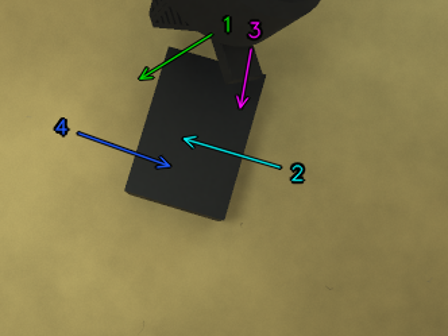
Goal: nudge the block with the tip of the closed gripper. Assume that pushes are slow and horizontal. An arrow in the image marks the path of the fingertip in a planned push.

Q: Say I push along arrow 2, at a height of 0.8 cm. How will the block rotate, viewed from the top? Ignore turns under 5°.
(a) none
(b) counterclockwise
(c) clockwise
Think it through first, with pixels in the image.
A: The push goes from [280, 167] to [184, 138].
In the image, it goes mostly left.
The center of mass is at [194, 137]. Projected to the push's height, it's at [192, 141].
The push's line passes through the center of mass.
Pushing left, through the center of mass, slides it with almost no turn.
Answer: a
